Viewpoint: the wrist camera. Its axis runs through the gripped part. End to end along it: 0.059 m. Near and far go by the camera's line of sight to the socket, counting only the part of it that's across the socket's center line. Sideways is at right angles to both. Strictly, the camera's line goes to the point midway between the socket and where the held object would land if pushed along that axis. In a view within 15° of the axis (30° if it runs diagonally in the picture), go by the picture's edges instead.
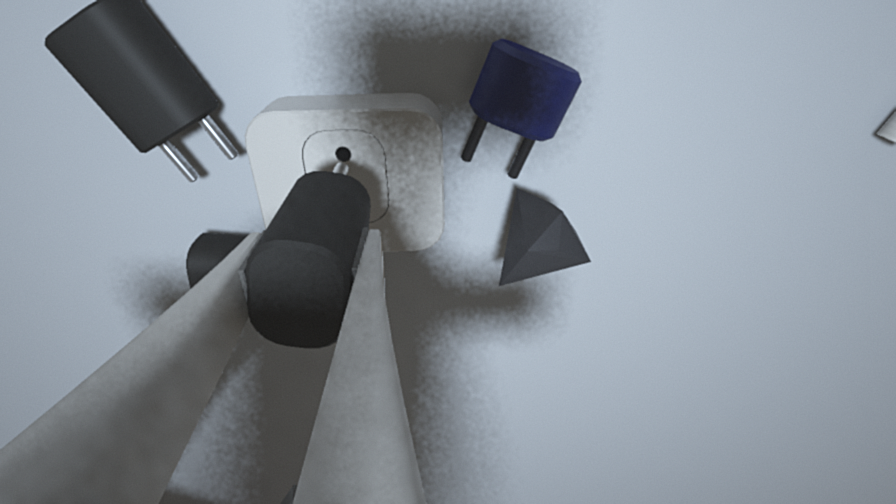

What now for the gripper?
Turn the gripped part 10° anticlockwise, as seen from its rear end. Then guide it straight in.
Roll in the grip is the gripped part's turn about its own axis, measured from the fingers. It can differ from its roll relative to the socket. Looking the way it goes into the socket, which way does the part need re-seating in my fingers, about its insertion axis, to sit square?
Counterclockwise
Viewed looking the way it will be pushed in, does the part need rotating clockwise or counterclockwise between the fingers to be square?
counterclockwise
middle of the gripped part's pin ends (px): (340,194)
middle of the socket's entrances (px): (346,179)
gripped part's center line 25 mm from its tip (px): (325,230)
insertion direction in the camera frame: [-0.01, -0.51, 0.86]
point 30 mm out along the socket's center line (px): (330,218)
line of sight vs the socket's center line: 25°
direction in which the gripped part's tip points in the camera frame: [0.00, -0.51, 0.86]
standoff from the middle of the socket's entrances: 12.6 mm
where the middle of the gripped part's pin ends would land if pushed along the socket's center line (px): (346,179)
